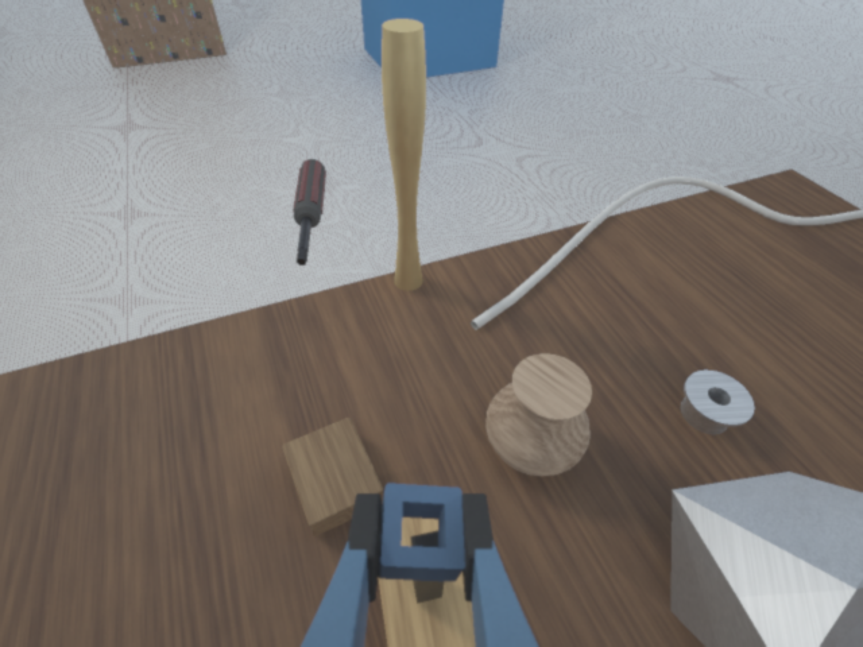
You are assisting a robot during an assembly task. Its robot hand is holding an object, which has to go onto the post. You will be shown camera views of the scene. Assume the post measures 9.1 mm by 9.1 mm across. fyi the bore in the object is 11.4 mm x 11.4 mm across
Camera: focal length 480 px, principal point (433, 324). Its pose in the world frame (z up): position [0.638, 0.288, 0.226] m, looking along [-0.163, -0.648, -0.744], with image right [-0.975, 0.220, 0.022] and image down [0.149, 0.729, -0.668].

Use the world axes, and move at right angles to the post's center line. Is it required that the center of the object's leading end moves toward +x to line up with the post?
No
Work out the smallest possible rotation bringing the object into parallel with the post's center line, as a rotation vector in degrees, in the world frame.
[0, 8, 0]
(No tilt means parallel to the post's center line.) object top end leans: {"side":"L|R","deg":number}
{"side":"R","deg":8.1}
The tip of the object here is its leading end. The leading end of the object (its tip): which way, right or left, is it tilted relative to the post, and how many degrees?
Left, 8.1°
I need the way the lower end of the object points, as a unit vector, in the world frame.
[0.14, 0.00, -0.99]
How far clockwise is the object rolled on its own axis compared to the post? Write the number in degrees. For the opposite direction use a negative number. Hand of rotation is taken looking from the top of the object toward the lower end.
12.2
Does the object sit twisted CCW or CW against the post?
It sits twisted 12.2° CW.
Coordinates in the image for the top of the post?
(428, 547)
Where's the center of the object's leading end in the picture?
(418, 539)
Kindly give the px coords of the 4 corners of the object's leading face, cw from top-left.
(382, 499), (454, 503), (457, 582), (377, 579)
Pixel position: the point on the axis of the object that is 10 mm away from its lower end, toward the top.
(423, 525)
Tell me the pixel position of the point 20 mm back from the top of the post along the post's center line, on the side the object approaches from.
(429, 522)
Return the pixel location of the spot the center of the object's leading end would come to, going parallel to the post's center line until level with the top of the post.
(418, 549)
